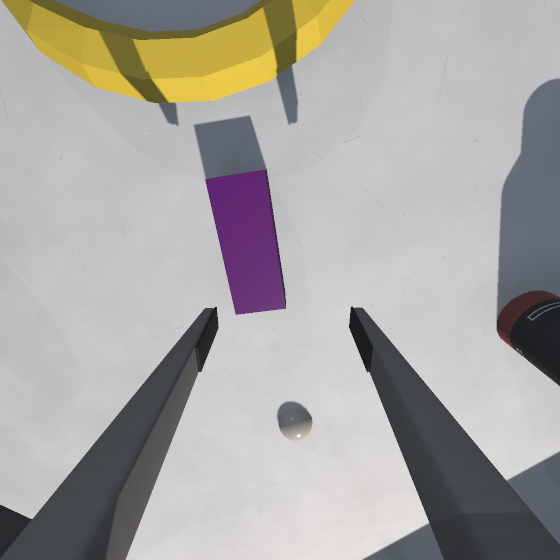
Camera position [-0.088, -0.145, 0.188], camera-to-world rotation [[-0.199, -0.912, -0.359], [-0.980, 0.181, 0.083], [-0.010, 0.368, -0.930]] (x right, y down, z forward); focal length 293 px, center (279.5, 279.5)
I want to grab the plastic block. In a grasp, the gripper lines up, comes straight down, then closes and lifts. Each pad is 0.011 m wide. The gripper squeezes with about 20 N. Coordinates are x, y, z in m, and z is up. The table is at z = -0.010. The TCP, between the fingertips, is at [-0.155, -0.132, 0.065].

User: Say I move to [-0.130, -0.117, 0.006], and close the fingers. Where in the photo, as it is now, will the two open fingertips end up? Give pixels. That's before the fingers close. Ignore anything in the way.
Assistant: [203, 242] and [301, 242]

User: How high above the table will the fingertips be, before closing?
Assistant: 0.016 m

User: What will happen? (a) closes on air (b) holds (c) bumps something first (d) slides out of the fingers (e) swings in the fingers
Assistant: b

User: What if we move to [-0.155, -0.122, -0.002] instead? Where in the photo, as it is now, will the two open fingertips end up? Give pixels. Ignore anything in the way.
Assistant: [223, 272] and [314, 272]

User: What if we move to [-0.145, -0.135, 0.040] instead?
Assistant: [226, 278] and [342, 278]
